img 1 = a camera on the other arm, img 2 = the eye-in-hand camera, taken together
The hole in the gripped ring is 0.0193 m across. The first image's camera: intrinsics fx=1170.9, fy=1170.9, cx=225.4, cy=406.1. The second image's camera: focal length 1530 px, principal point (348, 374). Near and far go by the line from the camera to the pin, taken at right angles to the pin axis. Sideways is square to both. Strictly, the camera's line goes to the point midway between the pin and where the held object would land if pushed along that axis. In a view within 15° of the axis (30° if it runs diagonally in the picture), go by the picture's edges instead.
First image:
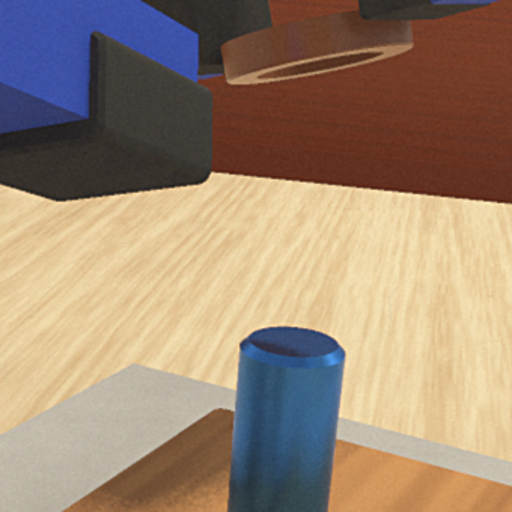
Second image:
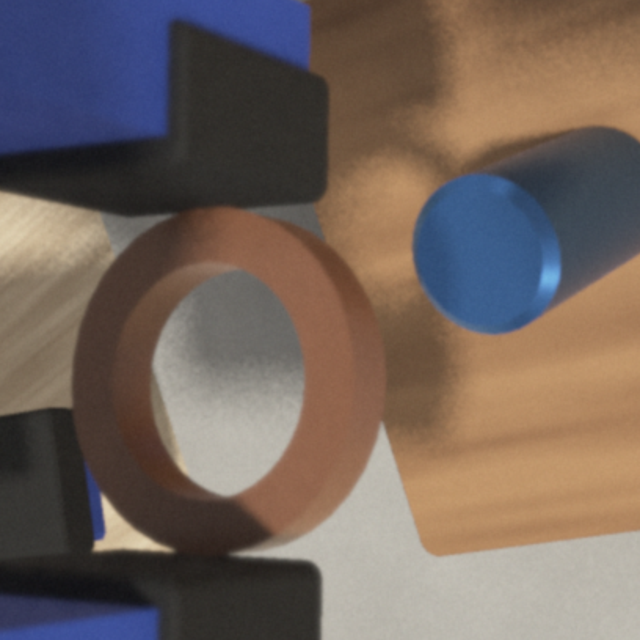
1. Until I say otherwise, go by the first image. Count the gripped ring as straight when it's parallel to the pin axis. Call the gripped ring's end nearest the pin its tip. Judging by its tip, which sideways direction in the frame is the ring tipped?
Right
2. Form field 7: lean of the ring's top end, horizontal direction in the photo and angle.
Left, 15°
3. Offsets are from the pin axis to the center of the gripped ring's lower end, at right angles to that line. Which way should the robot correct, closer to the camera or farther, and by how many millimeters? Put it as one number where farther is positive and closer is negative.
+1.1 mm
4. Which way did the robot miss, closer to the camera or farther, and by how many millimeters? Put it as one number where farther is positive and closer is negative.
-1.1 mm
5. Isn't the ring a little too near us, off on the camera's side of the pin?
Yes
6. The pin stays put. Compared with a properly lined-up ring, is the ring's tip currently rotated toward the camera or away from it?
The tip is rotated 11° toward the camera.
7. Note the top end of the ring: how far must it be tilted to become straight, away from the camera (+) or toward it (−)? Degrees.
-11°
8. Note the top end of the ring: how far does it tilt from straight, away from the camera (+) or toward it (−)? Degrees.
11°
